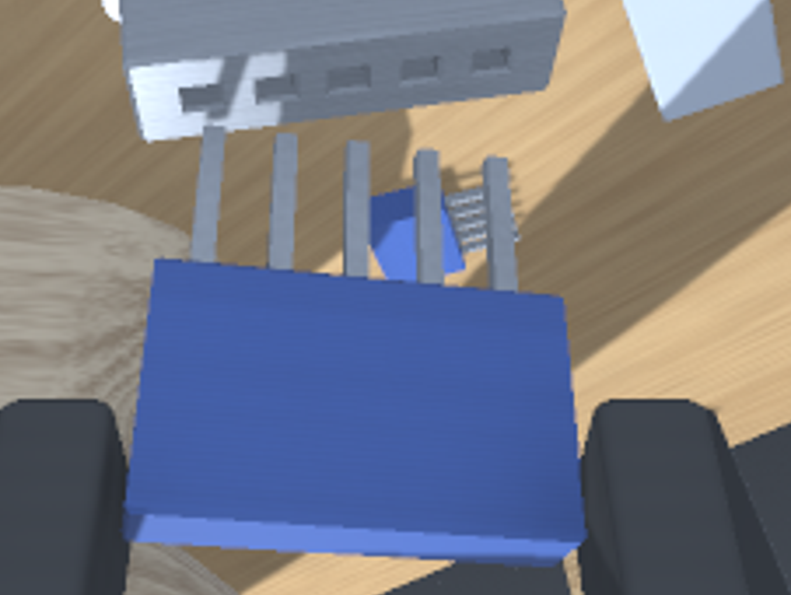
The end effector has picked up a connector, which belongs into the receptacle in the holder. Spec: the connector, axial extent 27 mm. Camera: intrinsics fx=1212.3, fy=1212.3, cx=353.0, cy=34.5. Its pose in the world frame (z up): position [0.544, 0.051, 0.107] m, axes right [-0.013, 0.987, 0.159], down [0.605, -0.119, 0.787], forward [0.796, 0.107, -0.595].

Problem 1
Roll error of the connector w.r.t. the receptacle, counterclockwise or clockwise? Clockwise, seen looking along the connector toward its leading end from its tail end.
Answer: Clockwise
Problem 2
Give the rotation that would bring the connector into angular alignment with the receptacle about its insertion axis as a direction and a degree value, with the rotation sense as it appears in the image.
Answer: anticlockwise 10 deg
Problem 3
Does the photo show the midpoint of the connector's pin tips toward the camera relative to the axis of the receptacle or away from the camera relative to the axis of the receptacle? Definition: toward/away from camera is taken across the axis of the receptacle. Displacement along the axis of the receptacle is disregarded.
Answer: Away
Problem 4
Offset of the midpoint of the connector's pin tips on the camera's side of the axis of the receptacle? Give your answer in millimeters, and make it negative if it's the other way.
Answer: -4.6
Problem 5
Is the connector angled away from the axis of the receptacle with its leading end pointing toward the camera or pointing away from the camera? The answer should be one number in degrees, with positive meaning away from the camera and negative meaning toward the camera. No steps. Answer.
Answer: 1
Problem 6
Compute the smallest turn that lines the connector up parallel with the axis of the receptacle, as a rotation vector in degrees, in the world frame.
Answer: [-10, 0, 0]
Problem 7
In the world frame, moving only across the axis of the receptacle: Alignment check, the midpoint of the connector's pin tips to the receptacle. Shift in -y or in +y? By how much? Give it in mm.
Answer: -y, 0.2 mm
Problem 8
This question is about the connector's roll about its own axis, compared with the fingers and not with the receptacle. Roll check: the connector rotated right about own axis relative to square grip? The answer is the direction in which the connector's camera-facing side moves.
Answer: Yes
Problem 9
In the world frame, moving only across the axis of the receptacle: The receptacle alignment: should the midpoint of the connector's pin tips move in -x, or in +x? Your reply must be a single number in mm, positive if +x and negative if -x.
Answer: -4.6
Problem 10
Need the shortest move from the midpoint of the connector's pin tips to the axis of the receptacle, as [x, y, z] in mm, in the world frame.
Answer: [-4.6, -0.2, 0.0]
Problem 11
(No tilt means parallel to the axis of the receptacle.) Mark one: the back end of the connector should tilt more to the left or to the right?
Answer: right
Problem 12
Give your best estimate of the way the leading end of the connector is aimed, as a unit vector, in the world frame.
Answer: [0.00, 0.17, -0.99]
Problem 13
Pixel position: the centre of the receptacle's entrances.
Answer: (349, 80)
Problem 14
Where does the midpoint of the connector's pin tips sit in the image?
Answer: (356, 146)
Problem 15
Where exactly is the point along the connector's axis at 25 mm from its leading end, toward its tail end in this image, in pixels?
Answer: (353, 508)
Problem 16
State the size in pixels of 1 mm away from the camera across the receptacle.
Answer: 8.2
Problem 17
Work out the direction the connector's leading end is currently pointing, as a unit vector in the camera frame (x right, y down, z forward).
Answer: [0.01, -0.79, 0.61]
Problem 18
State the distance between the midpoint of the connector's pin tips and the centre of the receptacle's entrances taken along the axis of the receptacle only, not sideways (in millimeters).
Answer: 2.6 mm
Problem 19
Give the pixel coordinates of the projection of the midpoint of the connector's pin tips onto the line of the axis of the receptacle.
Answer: (355, 111)
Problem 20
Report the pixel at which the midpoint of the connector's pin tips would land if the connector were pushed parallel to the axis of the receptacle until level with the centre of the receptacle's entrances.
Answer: (350, 116)
